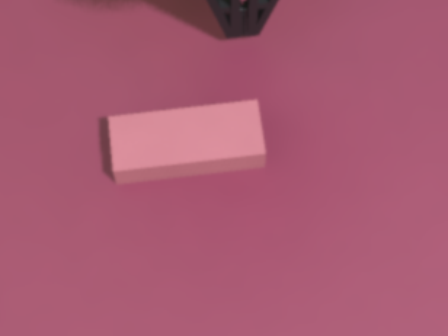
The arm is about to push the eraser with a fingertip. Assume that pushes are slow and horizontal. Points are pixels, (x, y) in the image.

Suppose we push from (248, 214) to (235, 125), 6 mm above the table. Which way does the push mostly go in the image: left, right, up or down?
up

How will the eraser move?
It slides, and turns counterclockwise by about 30° (seen from above).
